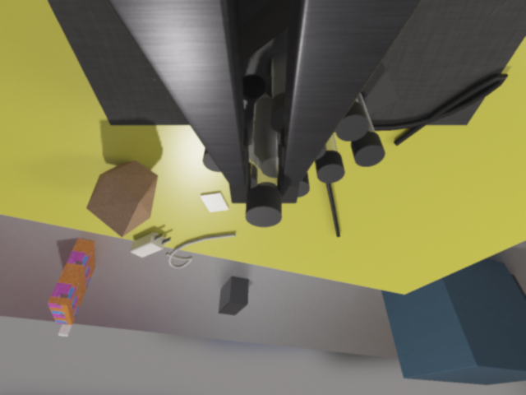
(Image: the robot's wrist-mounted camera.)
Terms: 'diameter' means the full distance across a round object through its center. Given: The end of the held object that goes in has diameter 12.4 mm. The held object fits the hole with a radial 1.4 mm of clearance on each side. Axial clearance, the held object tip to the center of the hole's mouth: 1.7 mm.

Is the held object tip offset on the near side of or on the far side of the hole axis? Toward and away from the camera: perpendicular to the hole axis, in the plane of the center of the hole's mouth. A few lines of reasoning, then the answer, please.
Tip at (265, 95), hole at (252, 88)
Gap along the axis ≈ 1.7 mm
Pushed straight in, it lands at (265, 94)
Its miss has a component of 5.3 px to the far side
Scale that way ≈ 1.56 px/mm
Offset = 5.3 / 1.56 = 3.4 mm
So: Far side
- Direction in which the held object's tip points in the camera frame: [0.01, -0.78, 0.62]
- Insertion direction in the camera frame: [0.00, -0.78, 0.63]
